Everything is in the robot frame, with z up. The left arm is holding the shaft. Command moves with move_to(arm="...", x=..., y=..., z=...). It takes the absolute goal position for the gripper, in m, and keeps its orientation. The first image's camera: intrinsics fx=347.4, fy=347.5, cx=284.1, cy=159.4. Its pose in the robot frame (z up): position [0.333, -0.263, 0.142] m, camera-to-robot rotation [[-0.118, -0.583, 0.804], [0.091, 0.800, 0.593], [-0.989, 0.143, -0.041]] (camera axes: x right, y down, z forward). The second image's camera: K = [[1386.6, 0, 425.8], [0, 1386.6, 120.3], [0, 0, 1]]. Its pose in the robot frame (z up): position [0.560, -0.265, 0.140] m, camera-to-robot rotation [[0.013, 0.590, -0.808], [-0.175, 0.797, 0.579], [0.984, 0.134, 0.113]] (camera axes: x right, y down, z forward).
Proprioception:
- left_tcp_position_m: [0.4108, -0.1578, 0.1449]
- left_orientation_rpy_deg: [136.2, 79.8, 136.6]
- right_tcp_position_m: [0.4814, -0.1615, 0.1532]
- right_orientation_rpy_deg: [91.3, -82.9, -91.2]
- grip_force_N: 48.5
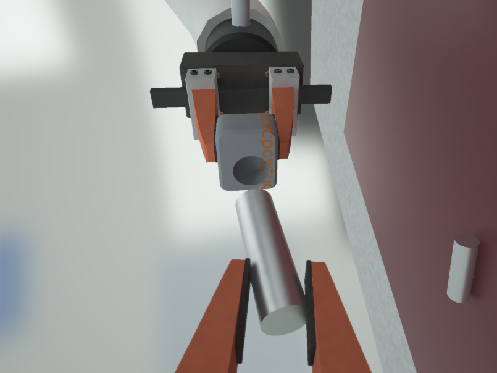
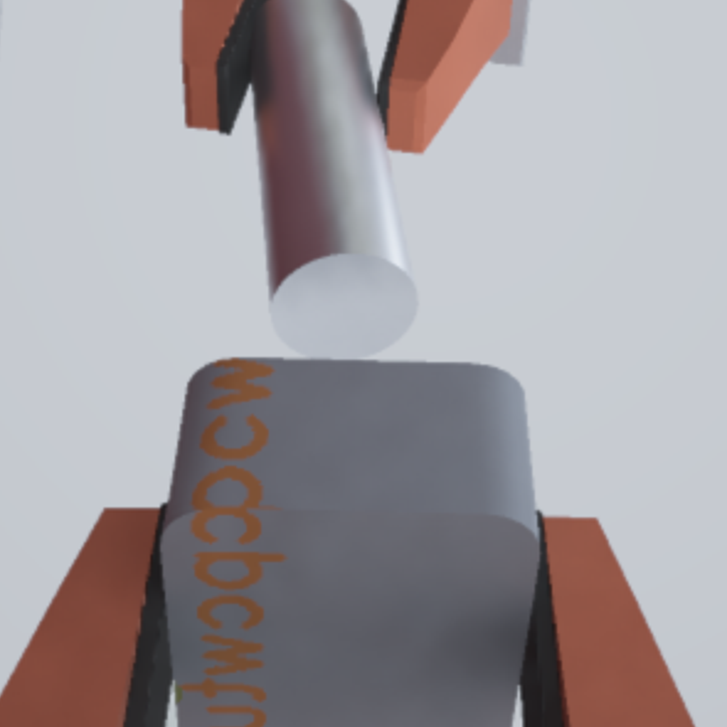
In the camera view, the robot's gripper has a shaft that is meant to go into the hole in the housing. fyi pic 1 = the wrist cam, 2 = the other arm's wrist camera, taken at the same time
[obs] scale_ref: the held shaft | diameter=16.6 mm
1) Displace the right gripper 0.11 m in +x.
move_to(arm="right", x=0.5914, y=-0.1615, z=0.1532)
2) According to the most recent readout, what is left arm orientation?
[136.2, 79.8, 136.6]
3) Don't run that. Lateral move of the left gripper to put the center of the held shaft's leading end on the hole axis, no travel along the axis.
move_to(arm="left", x=0.4108, y=-0.1552, z=0.1453)
